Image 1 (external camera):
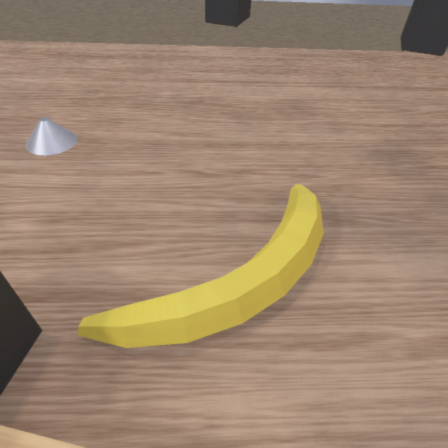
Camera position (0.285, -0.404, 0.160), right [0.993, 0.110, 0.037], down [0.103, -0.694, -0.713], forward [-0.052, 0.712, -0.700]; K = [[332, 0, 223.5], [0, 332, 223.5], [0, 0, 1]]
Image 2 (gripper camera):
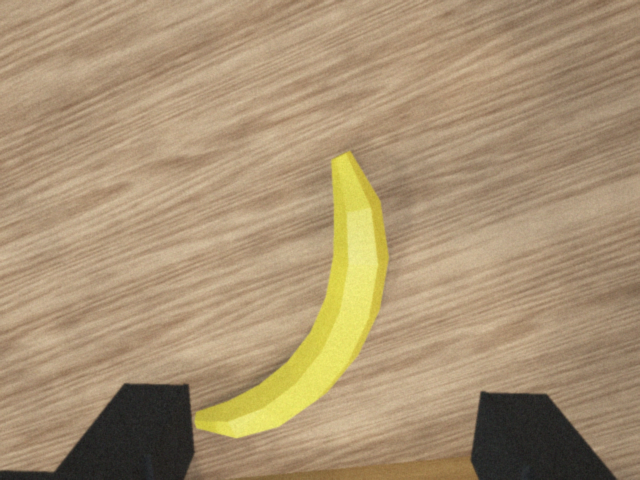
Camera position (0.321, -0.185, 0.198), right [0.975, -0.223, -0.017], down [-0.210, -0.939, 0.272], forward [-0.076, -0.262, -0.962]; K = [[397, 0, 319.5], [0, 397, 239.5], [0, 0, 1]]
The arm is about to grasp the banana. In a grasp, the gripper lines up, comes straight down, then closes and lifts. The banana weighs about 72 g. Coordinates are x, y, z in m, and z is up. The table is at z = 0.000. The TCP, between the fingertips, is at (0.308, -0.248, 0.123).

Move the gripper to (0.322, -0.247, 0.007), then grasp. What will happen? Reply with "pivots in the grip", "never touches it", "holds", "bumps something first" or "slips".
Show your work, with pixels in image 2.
Open fingertips: (293, 250) and (420, 253)
Their height above the table: 0.007 m
Way in: clear.
The fingers overlap it by 0.017 m from their tips.
Width at the pads: 0.028 m
Once gripped, the pads press on it head-on.
Weight: about 72 g
Center of mass: (316, 334), 0.049 m horizontally from the middle of where it's gripped
The pads can hold that.
Answer: holds

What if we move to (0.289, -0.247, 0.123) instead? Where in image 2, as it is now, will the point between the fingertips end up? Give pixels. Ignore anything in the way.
(250, 430)

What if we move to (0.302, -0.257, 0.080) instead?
(320, 356)

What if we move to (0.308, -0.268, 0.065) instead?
(341, 354)

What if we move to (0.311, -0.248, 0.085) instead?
(339, 336)

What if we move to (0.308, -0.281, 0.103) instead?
(355, 465)

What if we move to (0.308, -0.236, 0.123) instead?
(320, 375)
